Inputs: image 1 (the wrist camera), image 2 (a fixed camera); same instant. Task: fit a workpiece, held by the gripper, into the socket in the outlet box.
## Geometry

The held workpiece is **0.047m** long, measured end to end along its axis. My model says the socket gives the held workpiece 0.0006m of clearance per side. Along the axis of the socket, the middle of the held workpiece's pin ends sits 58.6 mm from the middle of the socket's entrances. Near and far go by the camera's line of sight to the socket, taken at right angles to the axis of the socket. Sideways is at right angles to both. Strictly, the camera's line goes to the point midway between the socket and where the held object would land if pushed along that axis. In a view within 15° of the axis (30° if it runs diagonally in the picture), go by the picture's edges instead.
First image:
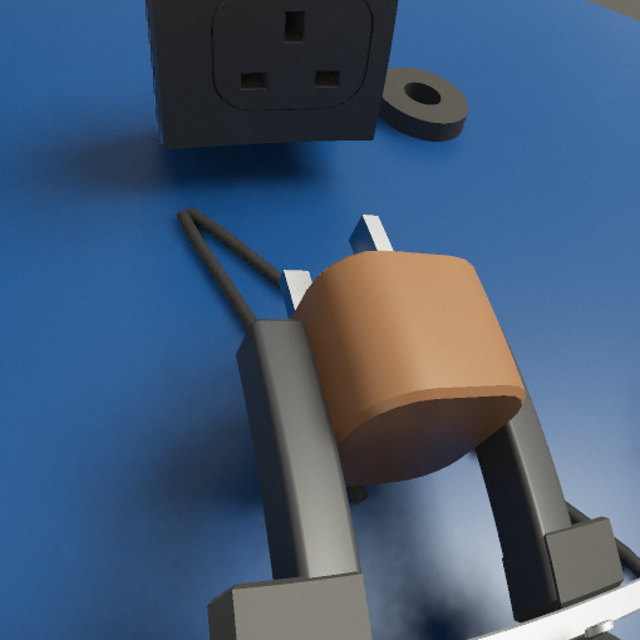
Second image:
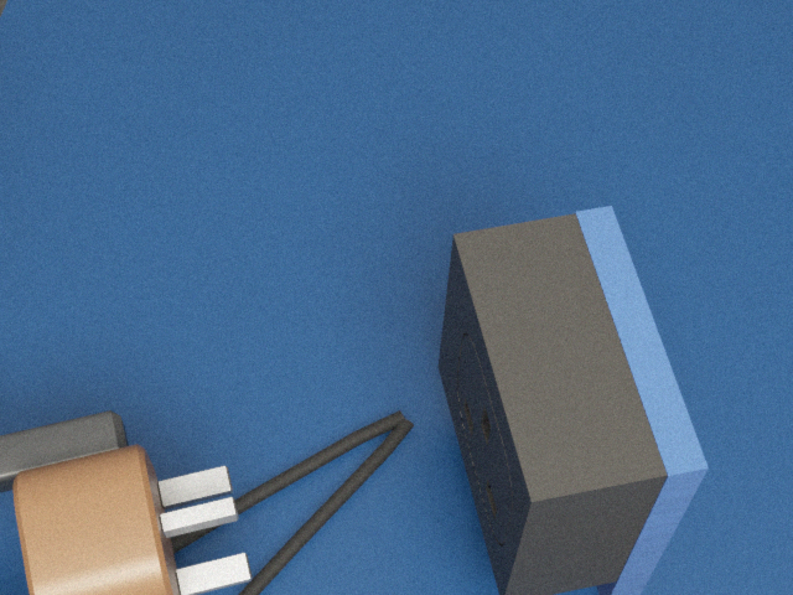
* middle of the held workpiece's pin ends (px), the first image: (349,249)
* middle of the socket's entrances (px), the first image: (293,51)
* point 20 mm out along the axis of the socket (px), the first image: (314,90)
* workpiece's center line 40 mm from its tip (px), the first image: (403,411)
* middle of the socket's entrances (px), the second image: (483,439)
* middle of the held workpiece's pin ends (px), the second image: (238,514)
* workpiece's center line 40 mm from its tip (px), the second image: (69,555)
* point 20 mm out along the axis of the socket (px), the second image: (399,455)
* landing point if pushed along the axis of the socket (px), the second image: (477,468)
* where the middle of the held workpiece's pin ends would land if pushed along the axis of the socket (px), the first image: (290,99)

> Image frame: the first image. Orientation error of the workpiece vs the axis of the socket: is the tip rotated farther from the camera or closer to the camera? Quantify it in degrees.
closer, 2°

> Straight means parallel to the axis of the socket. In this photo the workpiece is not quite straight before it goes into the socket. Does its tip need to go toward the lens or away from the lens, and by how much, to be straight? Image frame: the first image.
Away from the lens, 2°

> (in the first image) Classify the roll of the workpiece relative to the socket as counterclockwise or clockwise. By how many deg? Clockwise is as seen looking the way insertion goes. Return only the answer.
clockwise, 11°

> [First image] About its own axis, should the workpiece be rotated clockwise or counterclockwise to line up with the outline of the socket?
counterclockwise

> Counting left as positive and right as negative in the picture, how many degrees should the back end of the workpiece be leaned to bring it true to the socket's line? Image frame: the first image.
2°

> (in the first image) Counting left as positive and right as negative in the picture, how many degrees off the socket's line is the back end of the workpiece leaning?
-2°

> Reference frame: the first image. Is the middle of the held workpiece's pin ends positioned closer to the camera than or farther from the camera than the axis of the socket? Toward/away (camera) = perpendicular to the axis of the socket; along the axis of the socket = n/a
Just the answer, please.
farther
